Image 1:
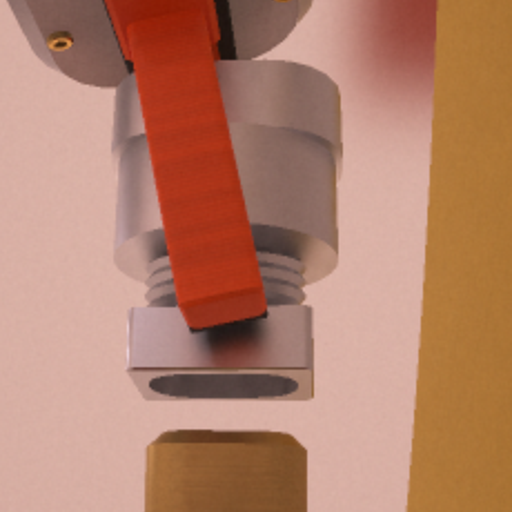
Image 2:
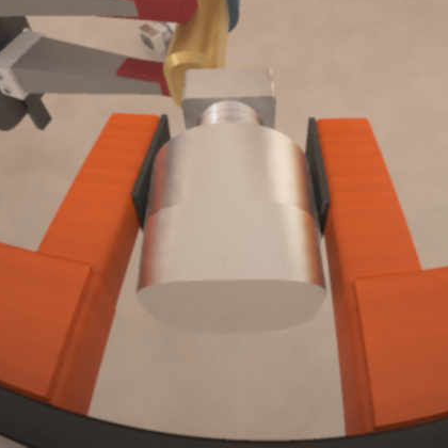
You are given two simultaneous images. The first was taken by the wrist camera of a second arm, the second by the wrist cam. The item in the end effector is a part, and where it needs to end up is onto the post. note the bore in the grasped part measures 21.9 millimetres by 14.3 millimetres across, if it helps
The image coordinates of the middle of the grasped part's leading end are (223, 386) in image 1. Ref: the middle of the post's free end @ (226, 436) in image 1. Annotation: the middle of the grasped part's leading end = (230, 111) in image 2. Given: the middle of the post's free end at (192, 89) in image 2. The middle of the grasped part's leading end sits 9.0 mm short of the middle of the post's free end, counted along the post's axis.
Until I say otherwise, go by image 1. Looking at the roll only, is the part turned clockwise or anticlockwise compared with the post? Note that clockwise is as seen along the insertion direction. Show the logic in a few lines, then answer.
Across its leading end, its midline runs from (134, 386) to (313, 385)
Matched to the post, that would run from (133, 384) to (313, 387)
So it's rolled about 5° clockwise
So: clockwise
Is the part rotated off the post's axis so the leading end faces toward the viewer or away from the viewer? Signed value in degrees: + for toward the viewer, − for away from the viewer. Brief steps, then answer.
Leading end at (223, 386)
30 mm back along its center line: (226, 198)
If it were straight, that would be at (227, 195)
The difference has a component of 3.4 px away from the viewer
At about 2.41 px/mm, that's 3.4 / 2.41 = 1.4 mm
Its back end leans asin(1.4 / 30) = 3° that way, so its leading end points toward the viewer
So: 3
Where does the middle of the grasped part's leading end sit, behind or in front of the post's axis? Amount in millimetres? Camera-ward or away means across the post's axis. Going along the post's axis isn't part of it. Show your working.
Image 1: leading end at (223, 386), post at (226, 436)
Image 2: leading end at (230, 111), post at (192, 89)
Let g be the gap along the axis, d the offset away from image 1's camera, and s the offset to the right in image 1
s ≈ -0.6 mm
In image 1 it looks 7.3 mm out along the axis: 0.99 g - 0.16 d = 7.3
In image 2 it looks 9.7 mm across the axis (right is positive): 0.95 d + 0.31 s = 9.7
Solving: g = 9.1 mm, d = 10.4 mm
So: behind, 10.4 mm
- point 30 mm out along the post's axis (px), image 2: (176, 189)
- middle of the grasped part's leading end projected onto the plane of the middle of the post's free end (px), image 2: (232, 85)
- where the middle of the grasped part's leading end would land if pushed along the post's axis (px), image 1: (222, 447)
